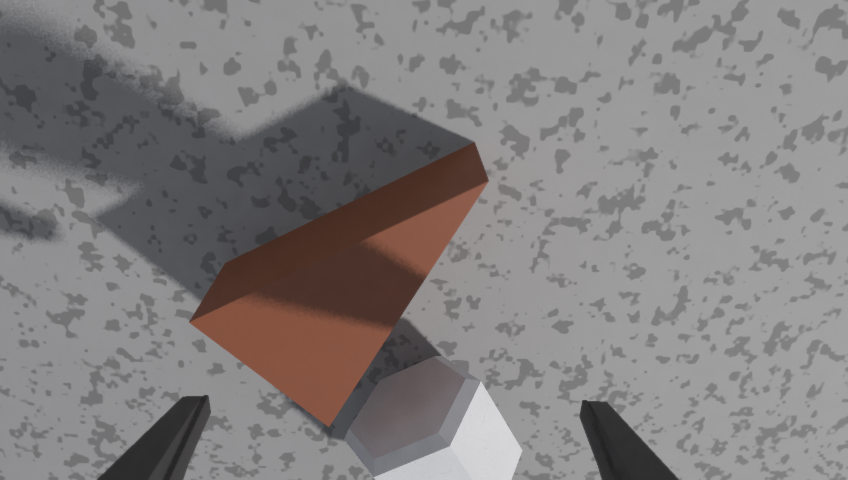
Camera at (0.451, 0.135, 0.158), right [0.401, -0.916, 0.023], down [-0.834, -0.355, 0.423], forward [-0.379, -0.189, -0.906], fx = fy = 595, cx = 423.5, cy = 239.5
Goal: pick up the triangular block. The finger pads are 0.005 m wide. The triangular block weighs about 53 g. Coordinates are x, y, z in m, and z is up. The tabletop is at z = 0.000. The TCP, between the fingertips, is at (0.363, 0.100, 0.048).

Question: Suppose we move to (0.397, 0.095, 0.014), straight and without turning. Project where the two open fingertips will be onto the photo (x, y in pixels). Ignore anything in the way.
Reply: (303, 230) and (629, 237)

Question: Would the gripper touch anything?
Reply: Yes
